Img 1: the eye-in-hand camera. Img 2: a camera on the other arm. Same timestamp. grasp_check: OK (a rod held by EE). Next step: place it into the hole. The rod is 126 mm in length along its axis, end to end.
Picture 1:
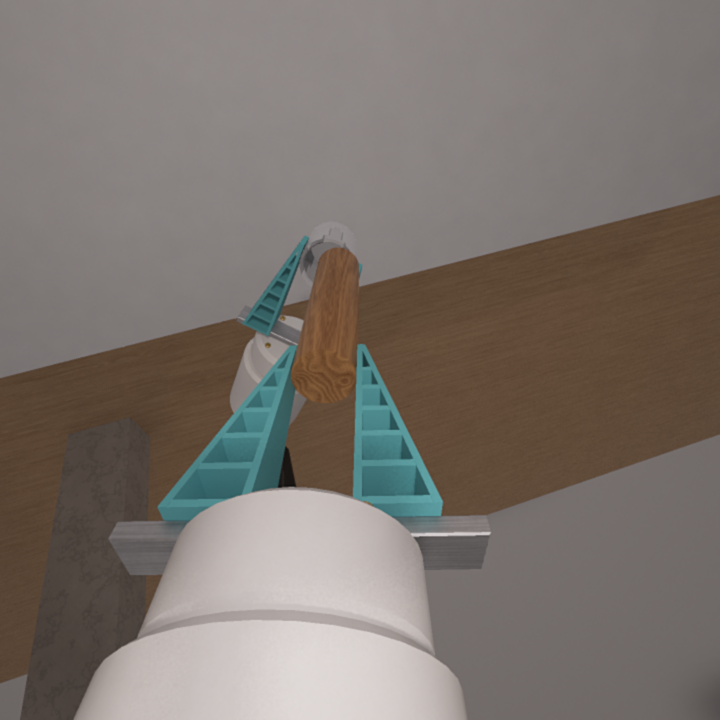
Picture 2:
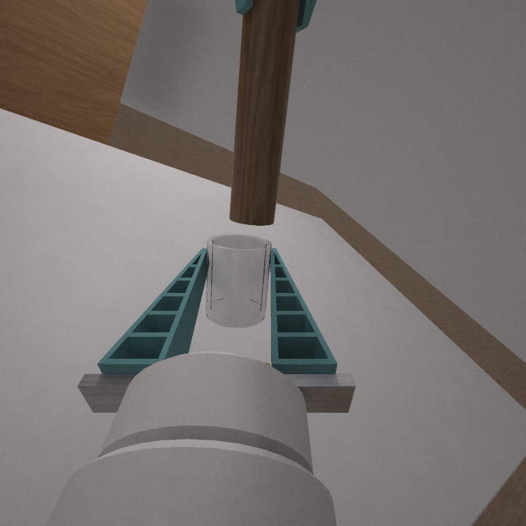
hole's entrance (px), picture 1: [327, 266]
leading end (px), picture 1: [338, 267]
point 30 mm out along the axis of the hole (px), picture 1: [323, 282]
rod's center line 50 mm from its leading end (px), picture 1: [334, 299]
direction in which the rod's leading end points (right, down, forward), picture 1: [-0.01, -0.55, 0.83]
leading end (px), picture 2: [251, 220]
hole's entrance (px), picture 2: [239, 241]
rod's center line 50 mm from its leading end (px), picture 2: [259, 134]
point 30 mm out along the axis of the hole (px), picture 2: [242, 191]
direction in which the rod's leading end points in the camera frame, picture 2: [-0.11, 0.94, 0.33]
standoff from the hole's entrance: 0.0124 m
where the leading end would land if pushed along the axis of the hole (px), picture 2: [250, 239]
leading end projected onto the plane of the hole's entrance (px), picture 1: [339, 261]
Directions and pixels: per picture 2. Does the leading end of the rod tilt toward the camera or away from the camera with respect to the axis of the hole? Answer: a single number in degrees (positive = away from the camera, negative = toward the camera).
1.7
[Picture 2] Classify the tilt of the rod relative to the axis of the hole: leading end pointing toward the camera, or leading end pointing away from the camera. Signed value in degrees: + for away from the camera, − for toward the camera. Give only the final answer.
1.7
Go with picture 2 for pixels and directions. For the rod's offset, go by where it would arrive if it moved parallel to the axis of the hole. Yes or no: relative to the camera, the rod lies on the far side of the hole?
Yes
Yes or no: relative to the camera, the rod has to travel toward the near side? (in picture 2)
Yes
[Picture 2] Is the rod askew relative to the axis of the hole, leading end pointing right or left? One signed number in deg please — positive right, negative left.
-1.4
